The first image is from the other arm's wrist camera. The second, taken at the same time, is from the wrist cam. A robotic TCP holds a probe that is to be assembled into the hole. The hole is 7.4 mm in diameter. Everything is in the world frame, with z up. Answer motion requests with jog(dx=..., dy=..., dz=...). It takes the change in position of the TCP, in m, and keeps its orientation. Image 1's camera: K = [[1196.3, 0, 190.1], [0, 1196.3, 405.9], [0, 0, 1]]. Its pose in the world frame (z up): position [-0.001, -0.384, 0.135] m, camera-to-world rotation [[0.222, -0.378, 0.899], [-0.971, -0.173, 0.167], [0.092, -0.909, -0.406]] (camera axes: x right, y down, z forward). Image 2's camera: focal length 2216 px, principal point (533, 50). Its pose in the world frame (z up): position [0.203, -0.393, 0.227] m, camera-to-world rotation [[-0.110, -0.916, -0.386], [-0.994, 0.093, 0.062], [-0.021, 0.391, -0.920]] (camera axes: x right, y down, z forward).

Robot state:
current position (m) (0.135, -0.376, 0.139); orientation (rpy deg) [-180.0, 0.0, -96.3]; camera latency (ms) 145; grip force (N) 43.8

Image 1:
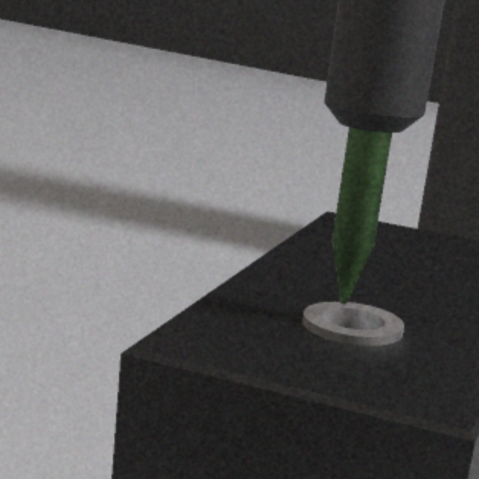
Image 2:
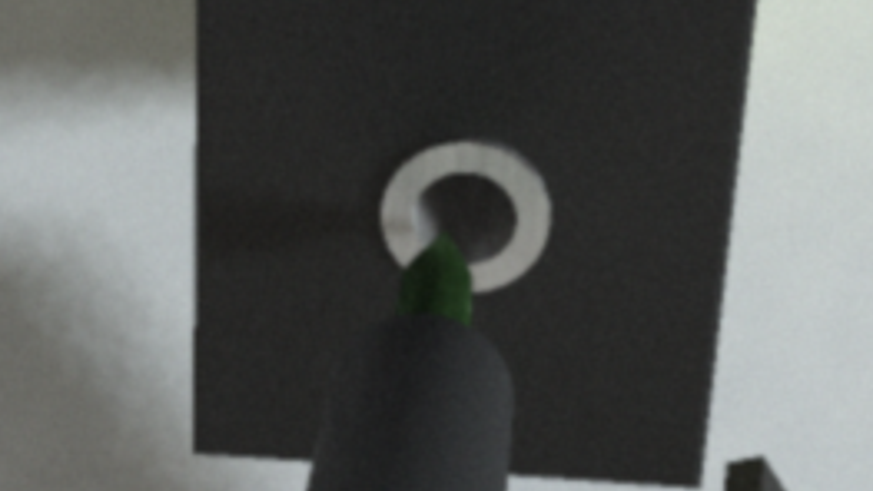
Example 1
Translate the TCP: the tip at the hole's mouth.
jog(dx=0.000, dy=-0.001, dz=-0.002)
